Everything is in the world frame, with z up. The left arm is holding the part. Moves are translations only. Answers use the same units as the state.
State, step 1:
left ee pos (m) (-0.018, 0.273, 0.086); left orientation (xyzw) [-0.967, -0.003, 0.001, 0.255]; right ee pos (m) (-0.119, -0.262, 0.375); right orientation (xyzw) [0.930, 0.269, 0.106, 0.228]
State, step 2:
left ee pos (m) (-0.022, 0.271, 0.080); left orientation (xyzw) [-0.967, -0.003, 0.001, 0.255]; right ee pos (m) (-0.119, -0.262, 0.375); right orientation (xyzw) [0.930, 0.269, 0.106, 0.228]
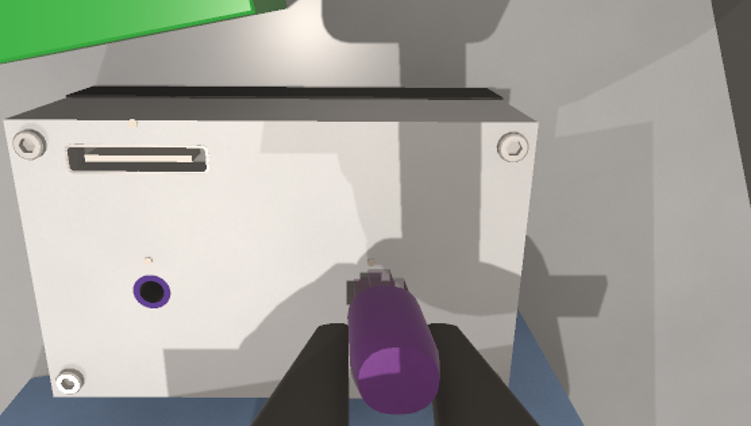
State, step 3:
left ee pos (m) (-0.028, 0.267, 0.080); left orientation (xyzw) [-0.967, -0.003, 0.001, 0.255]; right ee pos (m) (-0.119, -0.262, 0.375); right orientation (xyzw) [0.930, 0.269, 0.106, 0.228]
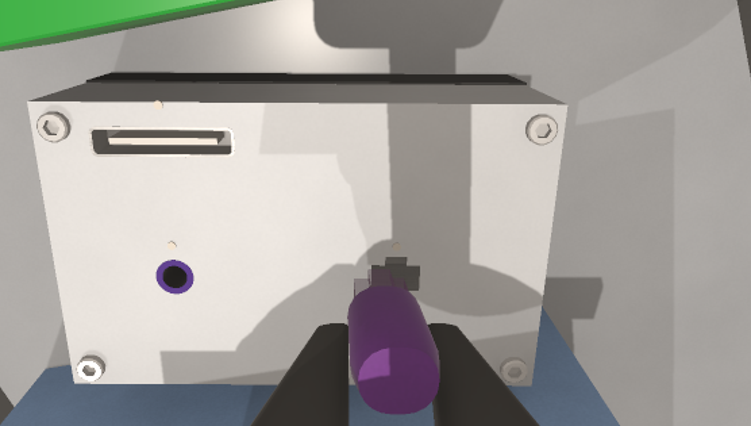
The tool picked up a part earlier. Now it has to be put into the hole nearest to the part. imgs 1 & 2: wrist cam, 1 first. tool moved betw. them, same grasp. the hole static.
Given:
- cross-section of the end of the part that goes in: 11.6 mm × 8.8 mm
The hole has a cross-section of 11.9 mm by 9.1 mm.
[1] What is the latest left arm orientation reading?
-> [-0.967, -0.003, 0.001, 0.255]
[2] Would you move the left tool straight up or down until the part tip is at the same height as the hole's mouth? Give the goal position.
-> (-0.028, 0.267, 0.073)
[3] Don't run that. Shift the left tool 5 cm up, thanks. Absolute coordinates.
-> (-0.028, 0.267, 0.130)
